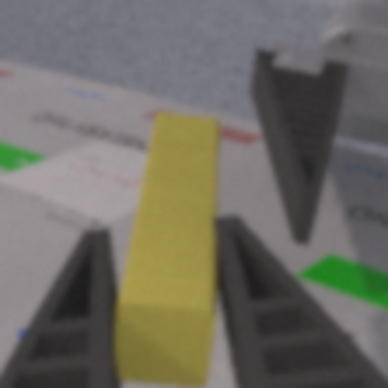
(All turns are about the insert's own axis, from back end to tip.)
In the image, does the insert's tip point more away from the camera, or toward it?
Away

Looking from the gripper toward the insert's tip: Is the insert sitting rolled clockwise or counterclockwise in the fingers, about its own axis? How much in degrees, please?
10° clockwise

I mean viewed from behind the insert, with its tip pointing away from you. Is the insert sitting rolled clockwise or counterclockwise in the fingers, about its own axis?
Clockwise

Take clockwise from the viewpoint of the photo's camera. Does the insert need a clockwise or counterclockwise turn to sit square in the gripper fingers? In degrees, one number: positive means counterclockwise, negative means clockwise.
10
